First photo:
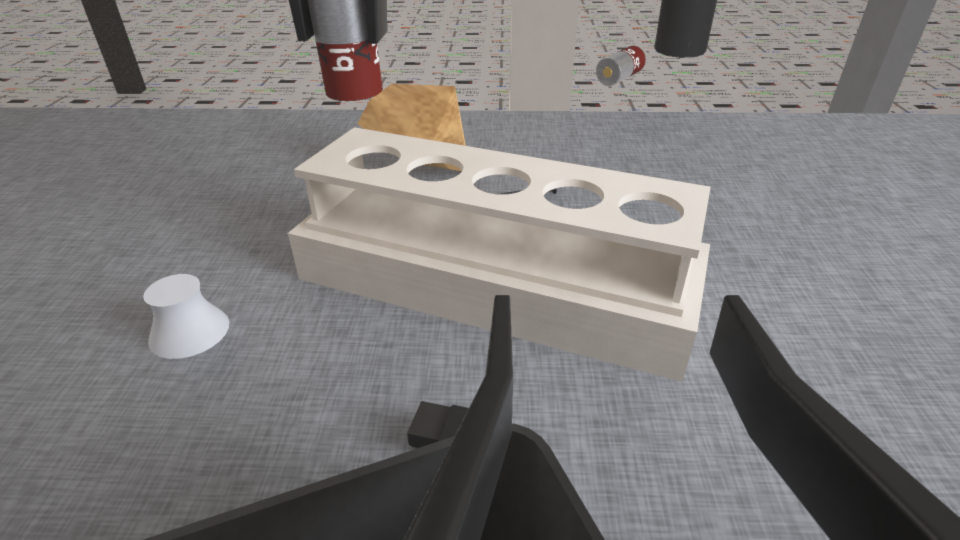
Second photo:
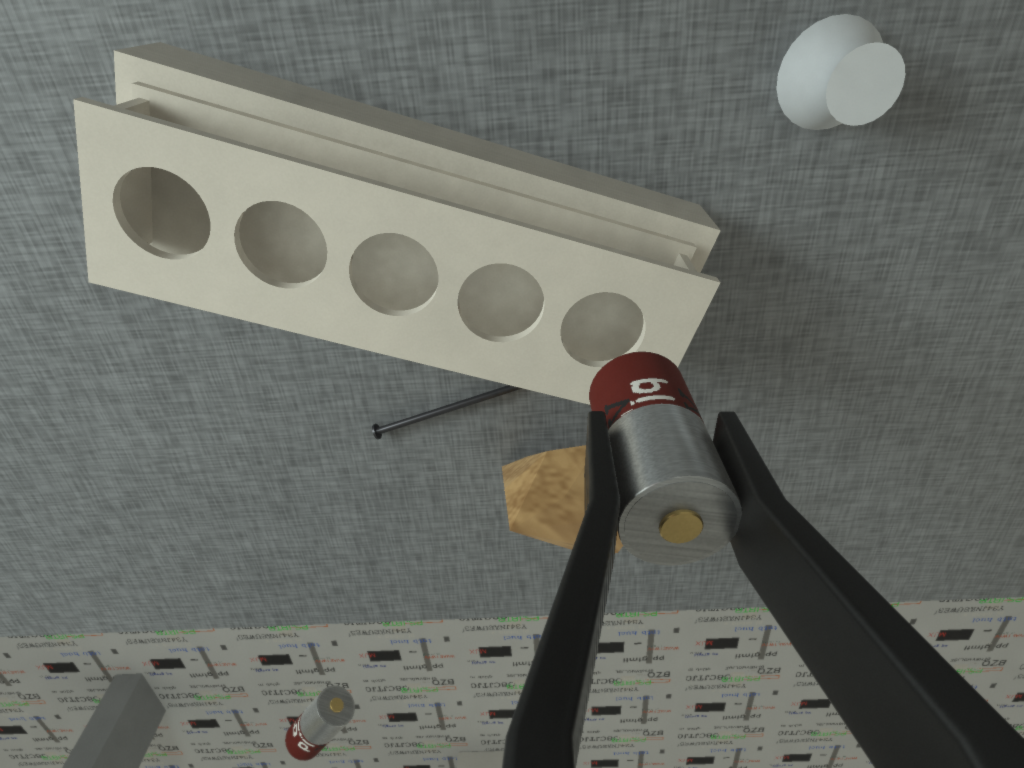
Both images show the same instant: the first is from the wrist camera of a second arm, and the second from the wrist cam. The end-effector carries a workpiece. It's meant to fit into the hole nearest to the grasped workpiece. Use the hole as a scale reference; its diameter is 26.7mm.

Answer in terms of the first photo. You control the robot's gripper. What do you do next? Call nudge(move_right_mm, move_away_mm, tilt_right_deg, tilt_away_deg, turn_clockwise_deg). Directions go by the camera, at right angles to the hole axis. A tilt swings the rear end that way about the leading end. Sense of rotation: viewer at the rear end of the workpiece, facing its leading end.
nudge(4.7, -3.8, 1, -1, 0)
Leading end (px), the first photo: (354, 91)
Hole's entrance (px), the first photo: (373, 156)
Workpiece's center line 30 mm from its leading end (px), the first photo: (343, 22)
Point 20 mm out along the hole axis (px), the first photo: (368, 117)
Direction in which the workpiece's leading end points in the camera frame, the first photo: [0.03, 0.80, 0.59]
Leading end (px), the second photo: (636, 391)
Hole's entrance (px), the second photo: (602, 331)
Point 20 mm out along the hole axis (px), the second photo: (610, 363)
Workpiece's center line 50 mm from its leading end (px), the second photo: (680, 524)
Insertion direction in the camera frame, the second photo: [0.00, -0.54, 0.84]
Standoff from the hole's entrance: 31.3 mm
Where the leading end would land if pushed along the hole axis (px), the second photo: (620, 337)
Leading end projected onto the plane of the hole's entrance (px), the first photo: (363, 154)
